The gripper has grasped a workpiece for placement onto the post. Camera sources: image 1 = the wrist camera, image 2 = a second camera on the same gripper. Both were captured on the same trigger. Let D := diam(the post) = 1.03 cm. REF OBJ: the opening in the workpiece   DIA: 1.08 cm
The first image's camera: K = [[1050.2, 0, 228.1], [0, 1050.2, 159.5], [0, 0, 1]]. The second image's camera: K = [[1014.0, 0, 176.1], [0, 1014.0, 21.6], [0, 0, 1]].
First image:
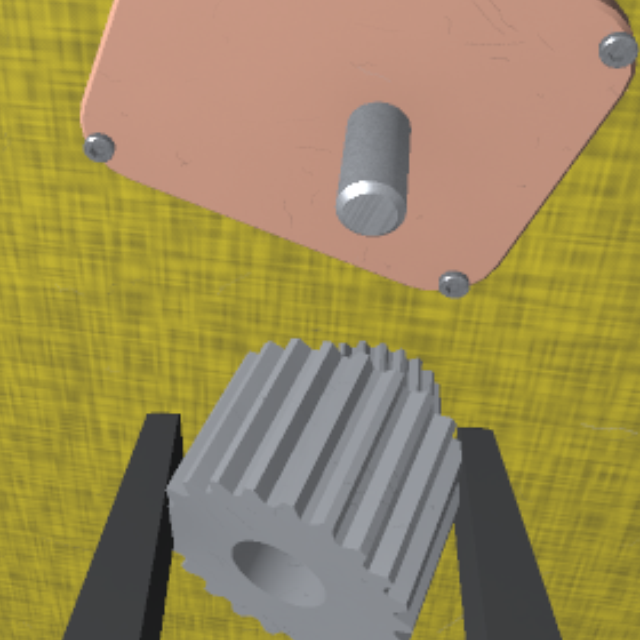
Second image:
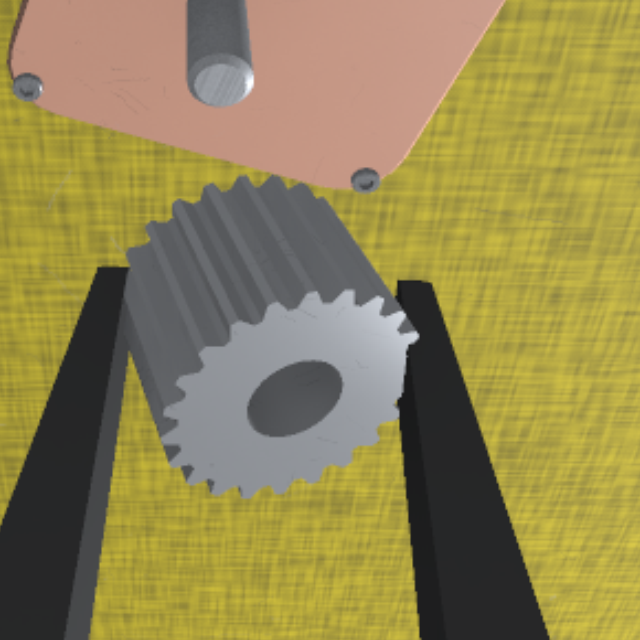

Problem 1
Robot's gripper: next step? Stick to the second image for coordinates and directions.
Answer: Tilt the workpiece's rear end 17° to the left and 4° away from the viewer, pivoting on its leading end. Move the workpiece 1 mm away from the viewer. Then slide it straight on.
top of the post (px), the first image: [370, 214]
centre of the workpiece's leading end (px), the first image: [348, 428]
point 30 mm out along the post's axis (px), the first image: [354, 368]
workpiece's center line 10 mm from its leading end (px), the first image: [314, 498]
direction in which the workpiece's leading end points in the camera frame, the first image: [0.45, -0.60, 0.66]
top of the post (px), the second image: [220, 85]
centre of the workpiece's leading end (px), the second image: [231, 274]
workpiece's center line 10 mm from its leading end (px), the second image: [261, 333]
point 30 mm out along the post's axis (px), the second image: [228, 226]
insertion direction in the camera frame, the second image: [0.00, -0.55, 0.83]
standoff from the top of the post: 39 mm
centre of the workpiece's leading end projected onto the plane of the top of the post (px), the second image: [220, 81]
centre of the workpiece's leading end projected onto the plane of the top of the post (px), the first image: [369, 218]
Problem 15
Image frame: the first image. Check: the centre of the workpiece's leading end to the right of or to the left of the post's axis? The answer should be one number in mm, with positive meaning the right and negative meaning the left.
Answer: 0
